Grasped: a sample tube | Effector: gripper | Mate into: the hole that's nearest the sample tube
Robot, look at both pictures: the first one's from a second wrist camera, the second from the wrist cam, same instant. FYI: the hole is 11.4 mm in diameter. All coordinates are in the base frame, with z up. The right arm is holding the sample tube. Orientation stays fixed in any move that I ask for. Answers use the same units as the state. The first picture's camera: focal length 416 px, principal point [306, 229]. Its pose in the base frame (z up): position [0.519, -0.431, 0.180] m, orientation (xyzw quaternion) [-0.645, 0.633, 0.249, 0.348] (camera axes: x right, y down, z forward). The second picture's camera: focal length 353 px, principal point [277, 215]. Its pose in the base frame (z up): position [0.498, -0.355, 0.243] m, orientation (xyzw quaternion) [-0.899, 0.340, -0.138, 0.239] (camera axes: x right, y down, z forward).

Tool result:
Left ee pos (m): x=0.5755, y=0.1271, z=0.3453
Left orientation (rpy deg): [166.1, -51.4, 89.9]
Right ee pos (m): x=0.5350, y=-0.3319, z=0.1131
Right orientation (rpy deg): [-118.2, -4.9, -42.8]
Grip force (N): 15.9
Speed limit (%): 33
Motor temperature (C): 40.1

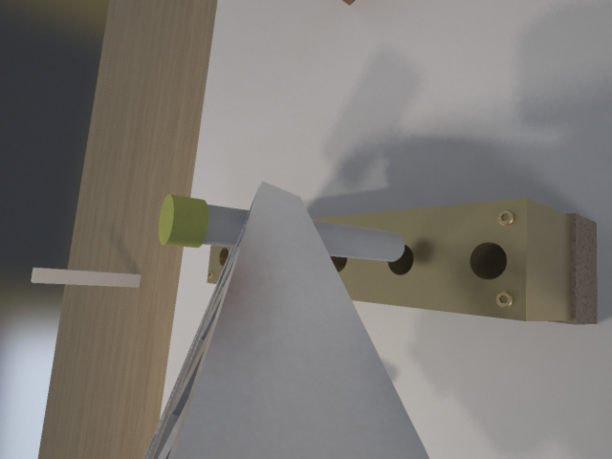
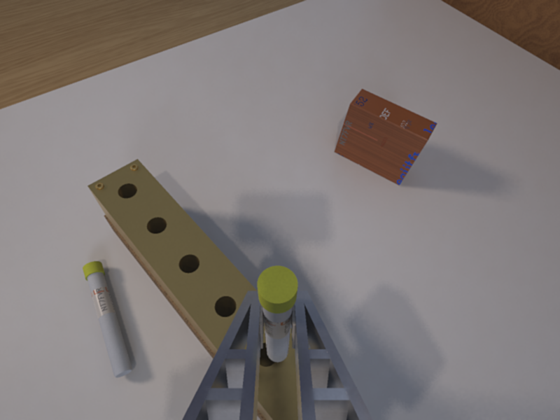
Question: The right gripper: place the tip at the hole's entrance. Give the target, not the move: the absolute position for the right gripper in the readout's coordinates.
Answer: x=0.5313, y=-0.3286, z=0.1051
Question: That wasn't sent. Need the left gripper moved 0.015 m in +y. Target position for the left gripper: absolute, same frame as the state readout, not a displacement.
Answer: x=0.5755, y=0.1421, z=0.3453
